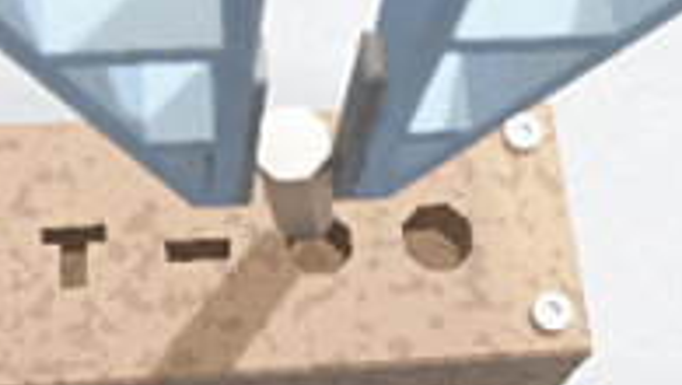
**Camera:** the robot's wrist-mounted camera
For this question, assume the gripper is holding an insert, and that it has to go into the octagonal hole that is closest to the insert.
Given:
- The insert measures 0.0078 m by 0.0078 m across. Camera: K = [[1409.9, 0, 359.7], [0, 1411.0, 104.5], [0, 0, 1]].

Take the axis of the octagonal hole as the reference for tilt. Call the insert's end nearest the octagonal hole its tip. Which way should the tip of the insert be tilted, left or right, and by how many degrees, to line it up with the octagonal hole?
Left, 5 degrees
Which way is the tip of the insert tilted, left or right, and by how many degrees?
Right, 5 degrees
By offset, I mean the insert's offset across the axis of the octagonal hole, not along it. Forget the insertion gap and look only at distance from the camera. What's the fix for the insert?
Move it toward the camera.
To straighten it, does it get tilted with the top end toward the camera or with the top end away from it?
Top away
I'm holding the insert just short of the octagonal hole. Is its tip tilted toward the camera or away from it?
Away from the camera.
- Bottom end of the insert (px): (303, 211)
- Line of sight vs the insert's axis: 12°
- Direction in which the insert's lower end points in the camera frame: [0.00, 0.28, 0.96]
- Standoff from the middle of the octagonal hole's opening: 6.2 mm
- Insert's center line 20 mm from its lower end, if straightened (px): (317, 151)
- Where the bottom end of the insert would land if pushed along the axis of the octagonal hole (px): (300, 228)
